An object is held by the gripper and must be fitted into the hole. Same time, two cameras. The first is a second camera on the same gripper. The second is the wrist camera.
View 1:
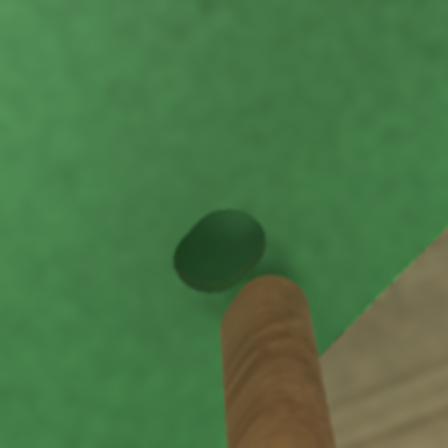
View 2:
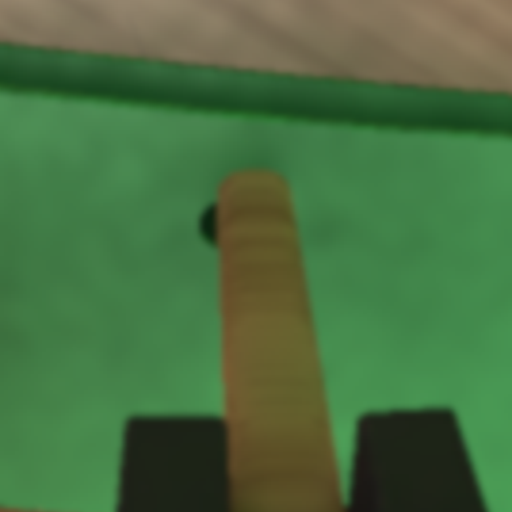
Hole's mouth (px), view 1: [219, 251]
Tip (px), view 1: [264, 317]
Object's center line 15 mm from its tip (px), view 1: [275, 406]
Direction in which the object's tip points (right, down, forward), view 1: [0.00, -0.23, 0.97]
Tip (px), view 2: [254, 193]
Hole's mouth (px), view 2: [234, 225]
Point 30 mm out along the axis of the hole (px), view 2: [263, 346]
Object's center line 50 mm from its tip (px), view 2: [280, 456]
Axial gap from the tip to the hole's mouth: 4 mm
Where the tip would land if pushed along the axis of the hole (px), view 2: [251, 182]
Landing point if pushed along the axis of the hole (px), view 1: [261, 297]

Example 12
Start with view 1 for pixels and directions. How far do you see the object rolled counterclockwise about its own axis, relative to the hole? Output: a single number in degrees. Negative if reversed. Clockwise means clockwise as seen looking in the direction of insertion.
8

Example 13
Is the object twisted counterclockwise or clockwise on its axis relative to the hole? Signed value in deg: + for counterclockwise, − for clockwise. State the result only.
8

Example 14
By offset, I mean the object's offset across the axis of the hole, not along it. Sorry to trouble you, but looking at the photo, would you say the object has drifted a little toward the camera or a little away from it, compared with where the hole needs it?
away

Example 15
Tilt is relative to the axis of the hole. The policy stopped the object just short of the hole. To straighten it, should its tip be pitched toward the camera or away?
Its tip should be pitched toward the camera.

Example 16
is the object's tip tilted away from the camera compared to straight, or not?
yes
